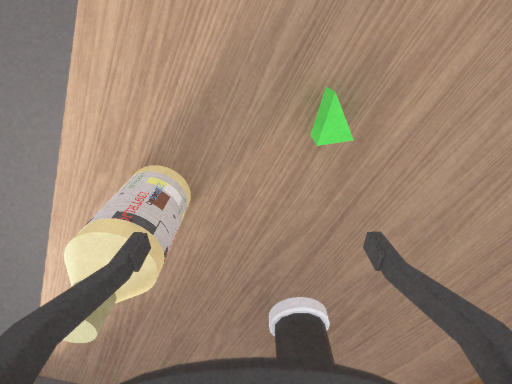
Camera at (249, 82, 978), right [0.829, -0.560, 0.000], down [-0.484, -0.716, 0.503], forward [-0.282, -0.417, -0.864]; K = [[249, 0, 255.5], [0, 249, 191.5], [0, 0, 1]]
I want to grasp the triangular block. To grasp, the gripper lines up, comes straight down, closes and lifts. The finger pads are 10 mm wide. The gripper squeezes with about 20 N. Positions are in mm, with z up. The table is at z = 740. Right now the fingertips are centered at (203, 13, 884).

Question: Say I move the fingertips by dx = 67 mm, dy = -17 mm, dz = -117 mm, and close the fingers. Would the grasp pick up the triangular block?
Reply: Yes

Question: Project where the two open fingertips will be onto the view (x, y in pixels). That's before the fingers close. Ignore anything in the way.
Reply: (271, 126) and (395, 126)
